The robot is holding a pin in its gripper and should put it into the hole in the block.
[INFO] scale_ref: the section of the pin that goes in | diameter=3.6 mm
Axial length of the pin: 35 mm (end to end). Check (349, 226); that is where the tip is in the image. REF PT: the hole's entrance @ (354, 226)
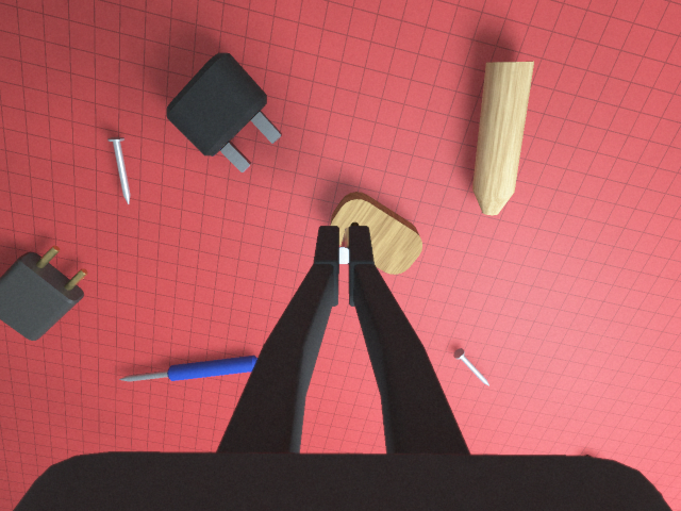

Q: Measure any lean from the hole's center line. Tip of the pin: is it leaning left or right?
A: Right.
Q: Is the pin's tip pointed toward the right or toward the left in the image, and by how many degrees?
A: Toward the right, 5°
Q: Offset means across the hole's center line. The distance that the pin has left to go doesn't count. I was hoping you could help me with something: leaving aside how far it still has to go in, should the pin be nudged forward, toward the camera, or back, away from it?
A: back
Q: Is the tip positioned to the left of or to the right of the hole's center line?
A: left
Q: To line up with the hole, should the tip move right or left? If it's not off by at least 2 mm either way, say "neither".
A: right
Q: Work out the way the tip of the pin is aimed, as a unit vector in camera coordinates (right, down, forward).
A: [0.10, -0.42, 0.90]
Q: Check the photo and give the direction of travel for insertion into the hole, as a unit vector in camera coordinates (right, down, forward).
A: [0.01, -0.42, 0.91]
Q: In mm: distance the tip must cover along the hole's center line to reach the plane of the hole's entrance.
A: 11 mm
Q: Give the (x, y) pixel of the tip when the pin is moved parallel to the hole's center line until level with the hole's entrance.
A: (348, 219)
